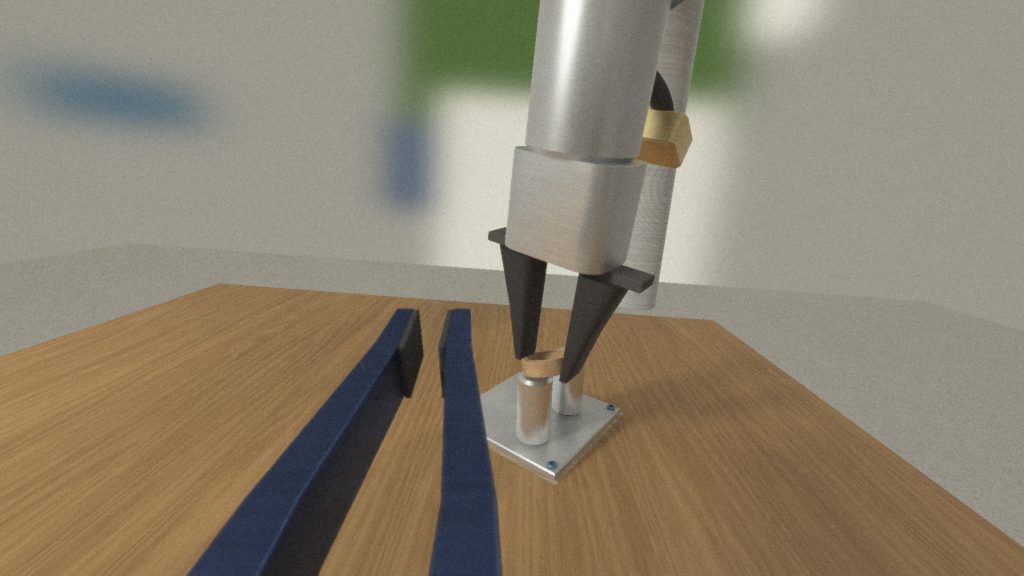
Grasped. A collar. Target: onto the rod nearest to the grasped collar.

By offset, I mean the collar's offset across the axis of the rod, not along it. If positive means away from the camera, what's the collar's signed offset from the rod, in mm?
-5.6 mm
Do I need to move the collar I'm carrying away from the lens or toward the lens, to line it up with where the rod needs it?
I need to move it away from the lens.
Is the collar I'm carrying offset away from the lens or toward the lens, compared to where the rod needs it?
It's offset toward the lens.
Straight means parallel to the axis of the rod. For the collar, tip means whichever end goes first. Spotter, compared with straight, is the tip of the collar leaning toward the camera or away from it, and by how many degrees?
Toward the camera, 14°
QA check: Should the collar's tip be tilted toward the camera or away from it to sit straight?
The tip should be tilted 14° away from the camera.
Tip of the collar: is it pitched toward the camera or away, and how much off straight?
Toward, 14°
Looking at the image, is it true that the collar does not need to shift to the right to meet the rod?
Yes
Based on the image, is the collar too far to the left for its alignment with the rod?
No
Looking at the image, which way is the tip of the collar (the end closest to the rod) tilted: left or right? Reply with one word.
right
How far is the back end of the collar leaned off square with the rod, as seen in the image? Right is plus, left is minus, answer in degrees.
-10°
